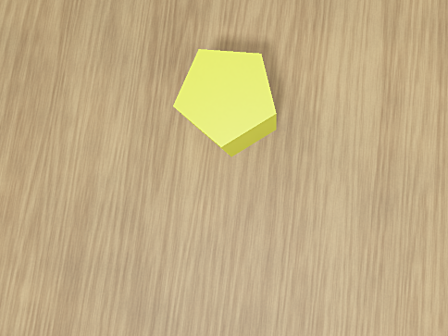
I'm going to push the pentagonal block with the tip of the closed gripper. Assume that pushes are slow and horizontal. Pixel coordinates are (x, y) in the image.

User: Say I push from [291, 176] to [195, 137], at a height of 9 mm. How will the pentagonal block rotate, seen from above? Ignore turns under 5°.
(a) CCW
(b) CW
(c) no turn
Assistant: b
